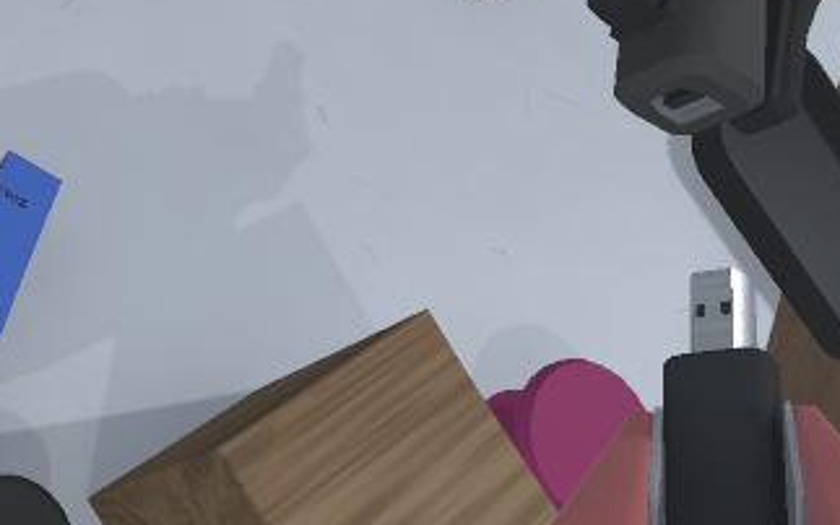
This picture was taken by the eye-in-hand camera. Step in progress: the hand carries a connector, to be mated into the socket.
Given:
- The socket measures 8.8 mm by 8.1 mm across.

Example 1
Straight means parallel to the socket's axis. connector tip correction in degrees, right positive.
3
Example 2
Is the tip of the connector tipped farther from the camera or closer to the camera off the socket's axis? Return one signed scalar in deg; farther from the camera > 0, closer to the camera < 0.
1
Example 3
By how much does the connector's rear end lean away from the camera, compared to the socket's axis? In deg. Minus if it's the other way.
-1
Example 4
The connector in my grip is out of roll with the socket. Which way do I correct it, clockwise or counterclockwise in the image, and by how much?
Counterclockwise, by 25°.
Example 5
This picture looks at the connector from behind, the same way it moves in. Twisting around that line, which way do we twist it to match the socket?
Counterclockwise.
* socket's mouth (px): [683, 105]
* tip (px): [719, 279]
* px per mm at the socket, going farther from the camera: 3.4
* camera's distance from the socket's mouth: 16.3 cm
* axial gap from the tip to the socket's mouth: 27.3 mm
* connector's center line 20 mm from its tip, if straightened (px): [714, 421]
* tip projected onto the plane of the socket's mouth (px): [725, 105]
